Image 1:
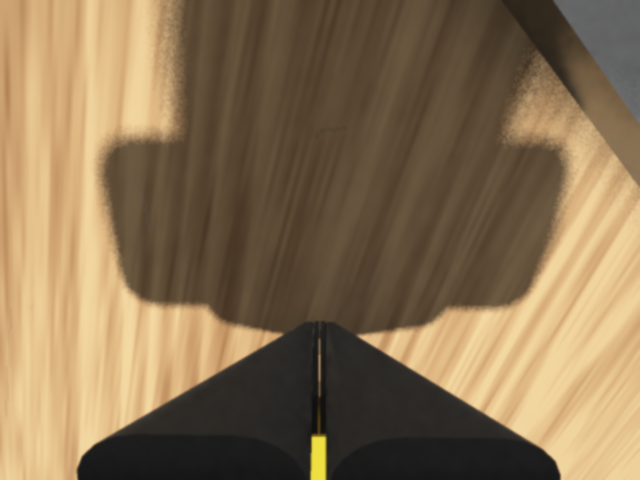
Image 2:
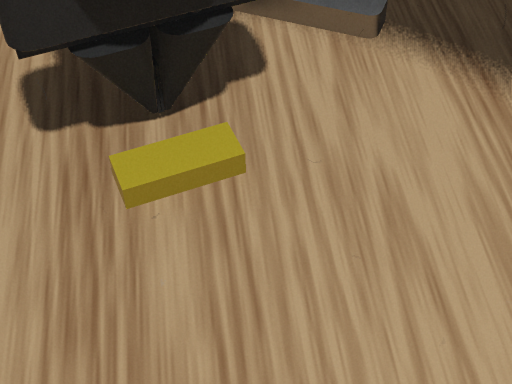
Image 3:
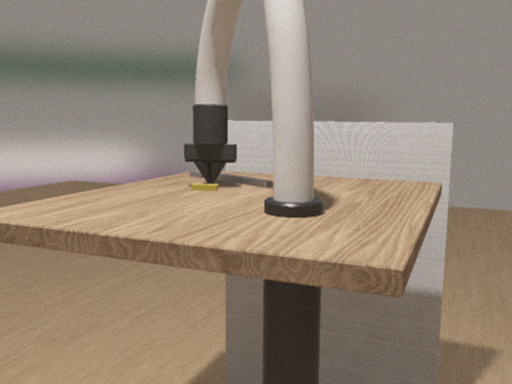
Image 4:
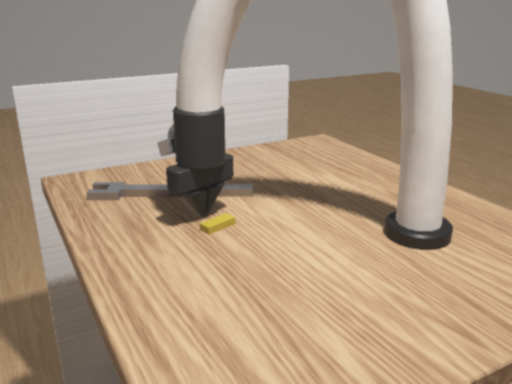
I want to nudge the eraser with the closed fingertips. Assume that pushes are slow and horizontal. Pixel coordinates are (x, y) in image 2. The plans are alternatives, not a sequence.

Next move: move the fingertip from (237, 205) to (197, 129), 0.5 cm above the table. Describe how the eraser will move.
It slides, and turns counterclockwise by about 55° (seen from above).

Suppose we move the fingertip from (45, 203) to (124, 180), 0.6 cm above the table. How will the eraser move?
It slides along with almost no turn.

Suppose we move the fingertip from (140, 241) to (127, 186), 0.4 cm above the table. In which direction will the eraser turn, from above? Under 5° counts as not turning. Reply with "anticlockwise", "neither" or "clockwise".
clockwise

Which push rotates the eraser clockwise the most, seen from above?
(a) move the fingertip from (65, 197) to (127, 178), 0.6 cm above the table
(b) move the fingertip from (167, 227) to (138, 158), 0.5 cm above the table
(b)

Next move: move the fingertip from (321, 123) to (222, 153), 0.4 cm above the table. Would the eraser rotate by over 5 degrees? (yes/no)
no

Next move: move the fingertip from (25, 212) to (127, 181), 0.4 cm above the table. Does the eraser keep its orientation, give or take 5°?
Yes

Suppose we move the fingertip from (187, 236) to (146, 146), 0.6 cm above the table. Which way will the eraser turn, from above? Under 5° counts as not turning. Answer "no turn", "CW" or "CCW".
CW
